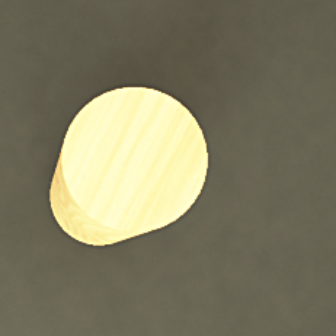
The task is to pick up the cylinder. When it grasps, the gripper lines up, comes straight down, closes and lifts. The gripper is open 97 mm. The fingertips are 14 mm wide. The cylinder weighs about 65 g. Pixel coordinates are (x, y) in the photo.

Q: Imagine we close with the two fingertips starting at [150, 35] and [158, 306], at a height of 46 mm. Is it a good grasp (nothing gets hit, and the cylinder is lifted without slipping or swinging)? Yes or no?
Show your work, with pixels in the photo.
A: Way in: clear.
The fingers overlap it by 24 mm from their tips.
Width at the pads: 42 mm
Once gripped, the pads press on it about 15° from head-on.
Weight: about 65 g
Center of mass: [113, 181], 13 mm horizontally from the middle of where it's gripped
The pads can hold that.
Answer: Yes
